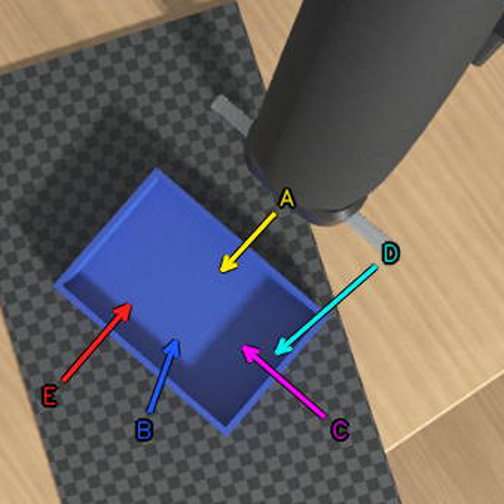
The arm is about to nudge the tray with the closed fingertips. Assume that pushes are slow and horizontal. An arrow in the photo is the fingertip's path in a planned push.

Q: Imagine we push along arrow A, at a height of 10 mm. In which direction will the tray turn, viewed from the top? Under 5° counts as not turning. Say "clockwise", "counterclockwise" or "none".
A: none
